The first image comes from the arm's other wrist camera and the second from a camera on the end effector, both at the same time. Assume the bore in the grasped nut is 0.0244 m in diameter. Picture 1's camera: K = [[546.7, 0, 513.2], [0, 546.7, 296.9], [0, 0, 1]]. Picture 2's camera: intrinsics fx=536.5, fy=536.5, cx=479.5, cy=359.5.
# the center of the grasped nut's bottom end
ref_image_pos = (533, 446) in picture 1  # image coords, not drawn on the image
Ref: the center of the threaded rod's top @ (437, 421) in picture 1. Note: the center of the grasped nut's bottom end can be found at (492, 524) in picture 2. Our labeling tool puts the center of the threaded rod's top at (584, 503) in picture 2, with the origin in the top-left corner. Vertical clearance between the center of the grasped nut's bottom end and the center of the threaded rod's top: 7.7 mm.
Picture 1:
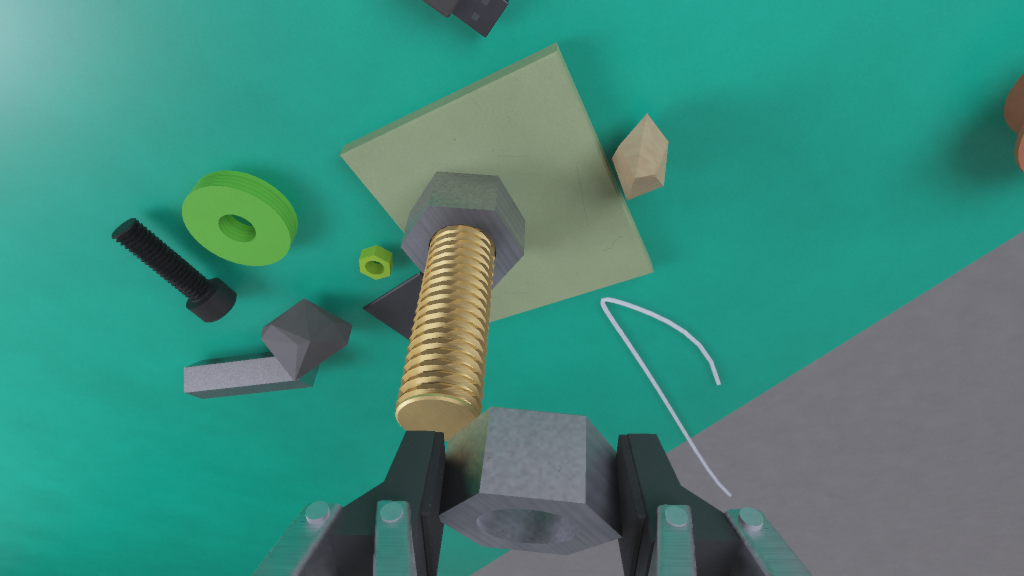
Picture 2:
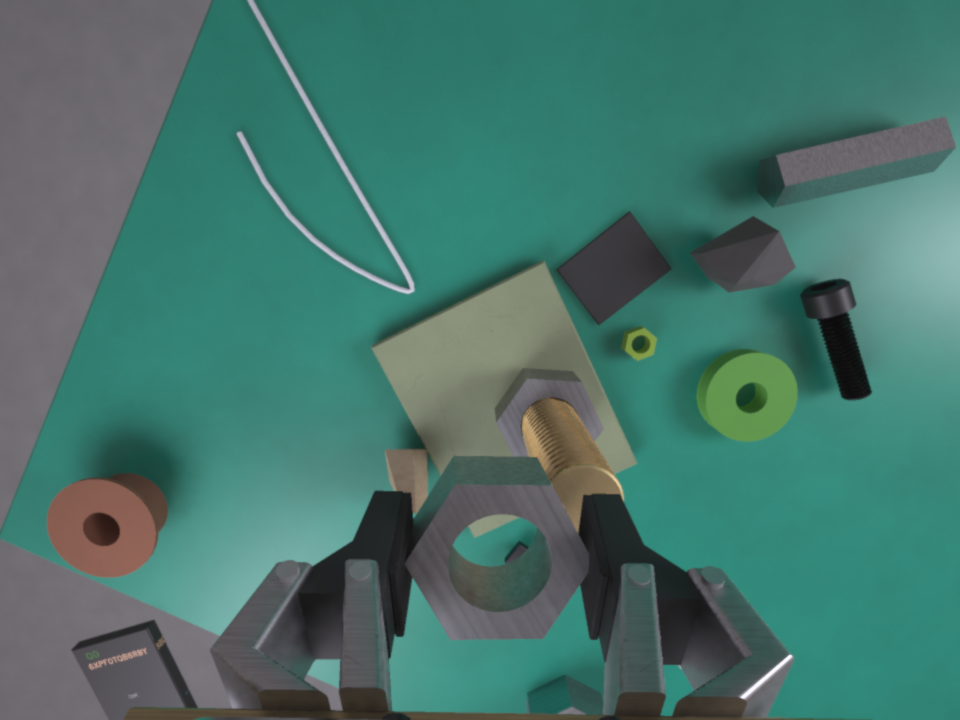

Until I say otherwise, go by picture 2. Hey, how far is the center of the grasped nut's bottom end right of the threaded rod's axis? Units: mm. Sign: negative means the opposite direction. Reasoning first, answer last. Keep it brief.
Leading end at (492, 524), threaded rod at (584, 503)
Gap along the axis ≈ 7.7 mm
Pushed straight on, it lands at (491, 510)
Its miss has a component of 91.4 px left
Scale that way ≈ 3.52 px/mm
Offset = 91.4 / 3.52 = 26.0 mm
Answer: -26.0

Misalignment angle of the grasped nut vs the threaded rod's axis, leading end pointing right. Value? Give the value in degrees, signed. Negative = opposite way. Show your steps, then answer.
Leading end at (492, 524)
20 mm back along its center line: (500, 563)
If it were straight, that would be at (495, 567)
The difference has a component of 5.8 px right
At about 4.27 px/mm, that's 5.8 / 4.27 = 1.4 mm
Its back end leans asin(1.4 / 20) = 4° that way, so its leading end points left
Answer: -4

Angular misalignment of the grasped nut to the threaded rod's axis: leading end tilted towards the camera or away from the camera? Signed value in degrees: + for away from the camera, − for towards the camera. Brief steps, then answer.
If it were straight, the grasped nut would be seen about 29° from end-on
It's seen about 26° from end-on
Its back end leans 29 - 26 = 3° towards the camera, so its leading end points away from the camera
Answer: 3
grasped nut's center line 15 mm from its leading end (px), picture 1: (529, 504)
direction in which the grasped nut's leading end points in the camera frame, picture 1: [0.09, -0.76, 0.64]
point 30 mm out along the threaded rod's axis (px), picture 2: (610, 564)
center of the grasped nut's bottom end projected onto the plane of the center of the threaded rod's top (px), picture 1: (533, 419)
